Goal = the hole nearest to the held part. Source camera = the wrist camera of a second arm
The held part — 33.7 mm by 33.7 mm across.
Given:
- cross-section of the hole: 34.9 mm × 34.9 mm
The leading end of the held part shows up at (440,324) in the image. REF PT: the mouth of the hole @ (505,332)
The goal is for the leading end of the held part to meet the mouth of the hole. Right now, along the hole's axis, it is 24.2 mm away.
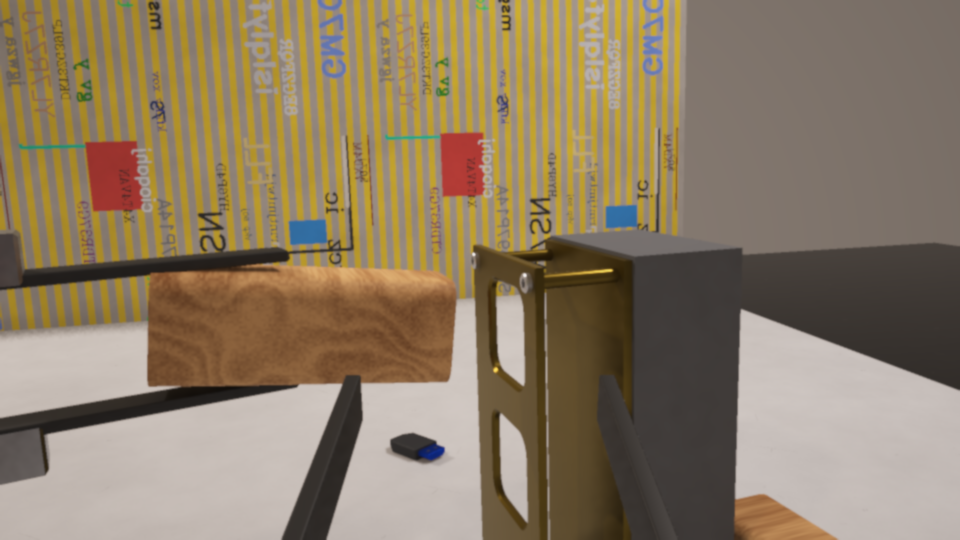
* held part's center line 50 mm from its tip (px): (288,322)
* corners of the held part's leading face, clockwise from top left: (432,268), (457,283), (450,387), (425,359)
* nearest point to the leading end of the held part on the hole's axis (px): (438,339)
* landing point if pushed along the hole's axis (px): (507,317)
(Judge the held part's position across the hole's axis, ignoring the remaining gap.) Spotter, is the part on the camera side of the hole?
Yes
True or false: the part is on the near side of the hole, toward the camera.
True
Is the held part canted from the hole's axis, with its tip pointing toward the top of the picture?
no
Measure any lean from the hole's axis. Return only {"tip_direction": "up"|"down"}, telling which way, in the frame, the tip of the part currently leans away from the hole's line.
{"tip_direction": "down"}
